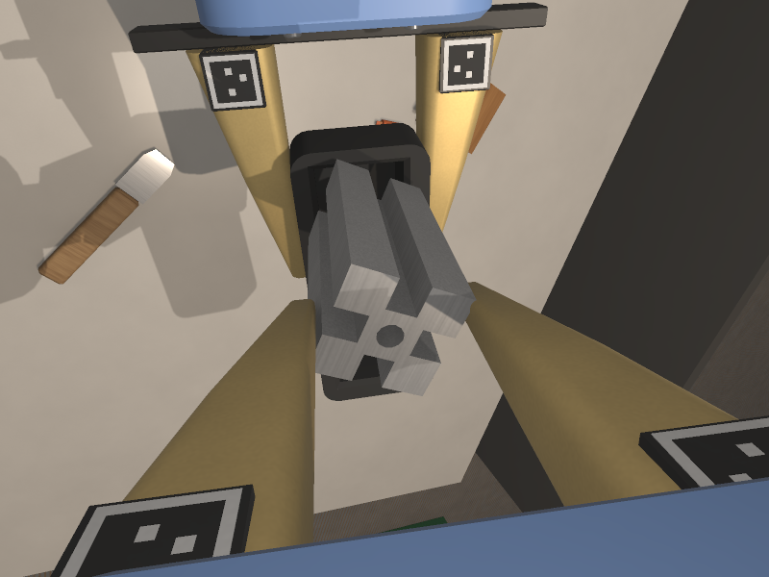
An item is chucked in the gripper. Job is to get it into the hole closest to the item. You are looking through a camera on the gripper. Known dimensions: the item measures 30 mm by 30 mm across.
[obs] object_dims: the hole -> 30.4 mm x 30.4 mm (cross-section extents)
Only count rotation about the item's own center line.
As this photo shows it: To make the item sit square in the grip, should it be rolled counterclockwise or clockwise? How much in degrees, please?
Counterclockwise, 25 deg
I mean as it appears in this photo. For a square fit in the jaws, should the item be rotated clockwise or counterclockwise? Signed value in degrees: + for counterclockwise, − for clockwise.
25
